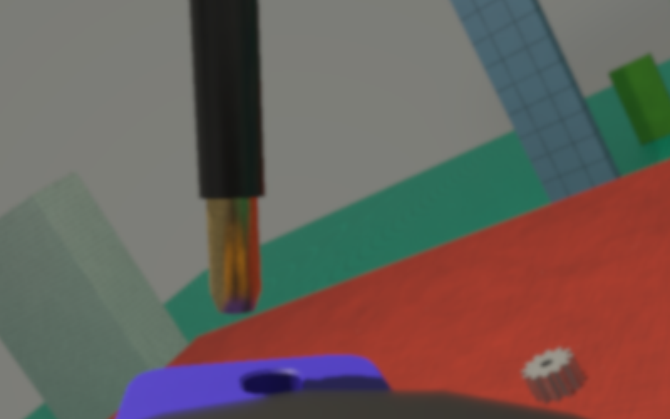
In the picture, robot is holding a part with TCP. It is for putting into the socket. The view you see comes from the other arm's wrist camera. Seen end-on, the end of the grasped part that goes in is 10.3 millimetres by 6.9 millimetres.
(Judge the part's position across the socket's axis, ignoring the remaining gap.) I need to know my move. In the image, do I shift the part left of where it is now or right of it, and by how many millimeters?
Right of it, 4.4 mm
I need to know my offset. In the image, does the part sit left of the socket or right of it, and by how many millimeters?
Left of it, 4.4 mm
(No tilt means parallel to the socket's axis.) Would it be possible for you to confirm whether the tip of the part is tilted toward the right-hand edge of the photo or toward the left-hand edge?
It is tilted toward the left-hand edge.
